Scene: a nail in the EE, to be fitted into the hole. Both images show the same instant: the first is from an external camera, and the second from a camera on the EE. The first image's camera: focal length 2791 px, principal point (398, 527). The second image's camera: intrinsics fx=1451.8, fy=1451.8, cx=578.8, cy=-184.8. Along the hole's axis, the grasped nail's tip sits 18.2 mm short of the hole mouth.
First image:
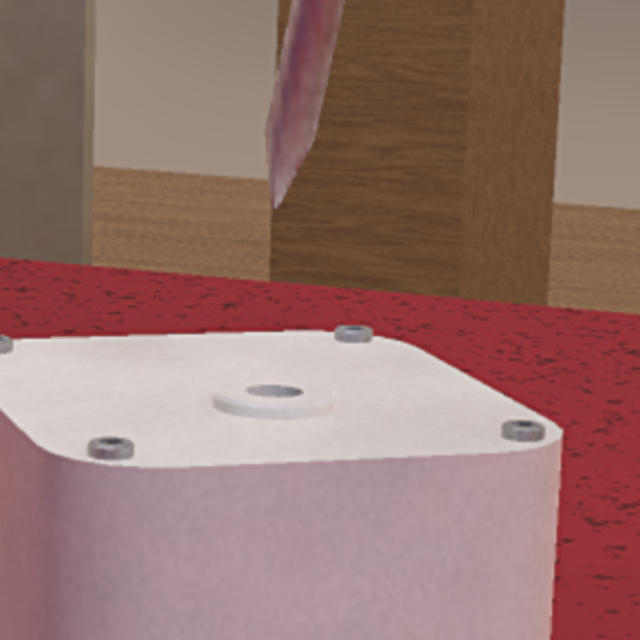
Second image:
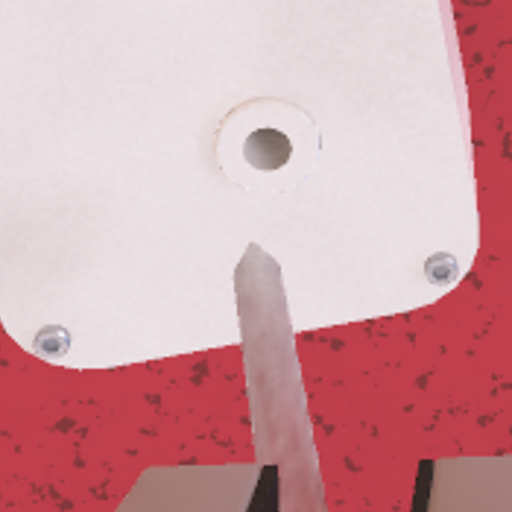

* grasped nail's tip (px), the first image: (274, 206)
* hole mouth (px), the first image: (274, 391)
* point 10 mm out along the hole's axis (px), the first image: (277, 290)
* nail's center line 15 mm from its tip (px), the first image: (306, 55)
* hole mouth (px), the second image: (267, 149)
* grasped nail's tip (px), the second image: (252, 244)
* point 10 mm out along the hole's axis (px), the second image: (259, 196)
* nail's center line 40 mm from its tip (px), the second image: (287, 465)
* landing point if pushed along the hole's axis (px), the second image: (267, 153)
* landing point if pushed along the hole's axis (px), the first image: (268, 391)
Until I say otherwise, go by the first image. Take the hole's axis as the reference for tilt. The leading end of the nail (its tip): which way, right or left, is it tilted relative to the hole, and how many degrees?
Left, 9.8°
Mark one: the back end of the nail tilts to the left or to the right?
right
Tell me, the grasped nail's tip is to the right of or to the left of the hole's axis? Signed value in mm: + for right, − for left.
-0.6
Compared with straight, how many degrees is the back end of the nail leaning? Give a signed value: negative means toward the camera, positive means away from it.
-8.3°
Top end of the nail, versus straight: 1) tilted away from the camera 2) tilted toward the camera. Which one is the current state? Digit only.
2
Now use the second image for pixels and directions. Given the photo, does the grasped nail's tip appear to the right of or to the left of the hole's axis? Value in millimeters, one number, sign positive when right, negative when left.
0.1
